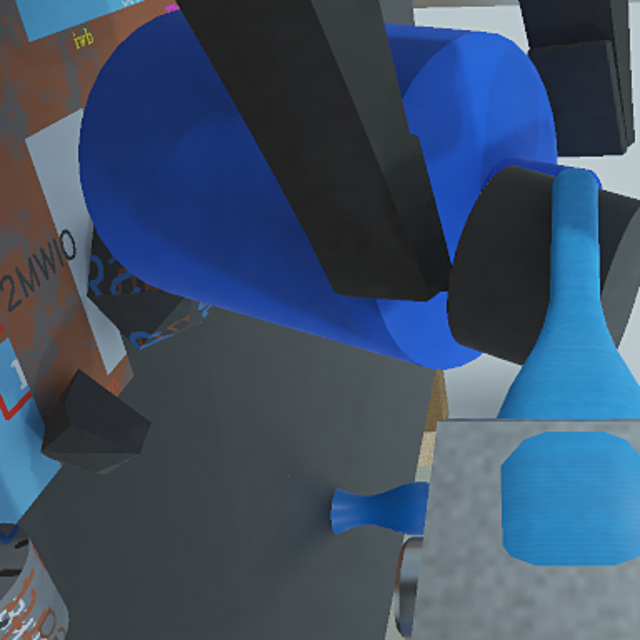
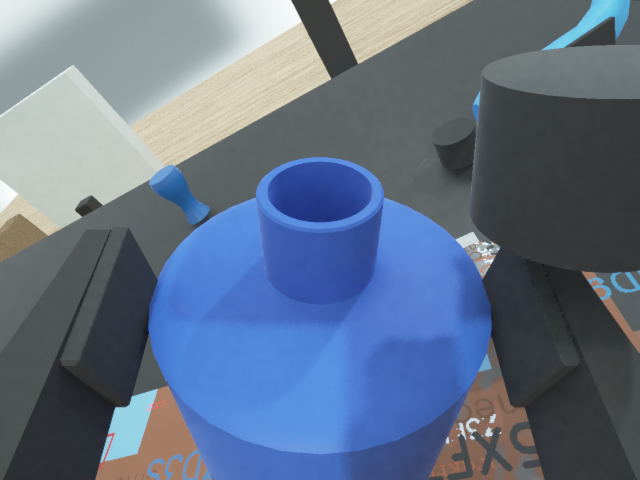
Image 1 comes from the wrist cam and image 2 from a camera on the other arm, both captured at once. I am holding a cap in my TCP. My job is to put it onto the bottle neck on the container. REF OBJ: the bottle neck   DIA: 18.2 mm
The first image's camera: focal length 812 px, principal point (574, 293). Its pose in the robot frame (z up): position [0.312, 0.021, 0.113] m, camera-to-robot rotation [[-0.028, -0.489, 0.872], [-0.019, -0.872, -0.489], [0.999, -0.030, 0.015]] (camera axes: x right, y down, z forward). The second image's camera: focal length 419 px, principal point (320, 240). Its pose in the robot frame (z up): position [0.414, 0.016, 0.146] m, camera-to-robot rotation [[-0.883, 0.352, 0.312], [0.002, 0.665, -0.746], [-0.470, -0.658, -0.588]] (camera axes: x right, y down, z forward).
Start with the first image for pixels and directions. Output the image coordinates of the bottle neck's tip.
(582, 226)

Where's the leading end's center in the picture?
(490, 255)

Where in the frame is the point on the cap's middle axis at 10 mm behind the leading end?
(564, 278)

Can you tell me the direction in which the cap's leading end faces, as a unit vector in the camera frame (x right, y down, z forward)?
[-0.93, -0.29, 0.23]

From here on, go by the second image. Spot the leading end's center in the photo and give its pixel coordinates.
(569, 216)

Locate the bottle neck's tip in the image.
(320, 189)

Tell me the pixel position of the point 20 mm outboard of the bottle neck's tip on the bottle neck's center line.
(320, 39)

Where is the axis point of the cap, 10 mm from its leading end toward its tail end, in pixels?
(588, 137)

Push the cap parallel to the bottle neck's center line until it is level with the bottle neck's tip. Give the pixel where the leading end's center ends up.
(562, 230)

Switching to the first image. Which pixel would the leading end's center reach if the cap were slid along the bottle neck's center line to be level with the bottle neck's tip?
(474, 252)

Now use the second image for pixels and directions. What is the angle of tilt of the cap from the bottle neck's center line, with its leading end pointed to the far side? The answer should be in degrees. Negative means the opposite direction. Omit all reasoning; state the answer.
-6.6

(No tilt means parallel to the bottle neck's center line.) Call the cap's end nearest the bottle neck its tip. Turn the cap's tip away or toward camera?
away

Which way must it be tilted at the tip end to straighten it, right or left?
left

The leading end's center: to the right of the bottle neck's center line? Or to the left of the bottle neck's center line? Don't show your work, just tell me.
right

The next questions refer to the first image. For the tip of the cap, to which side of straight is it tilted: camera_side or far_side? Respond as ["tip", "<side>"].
["tip", "camera_side"]

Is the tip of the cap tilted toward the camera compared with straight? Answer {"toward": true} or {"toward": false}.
{"toward": true}
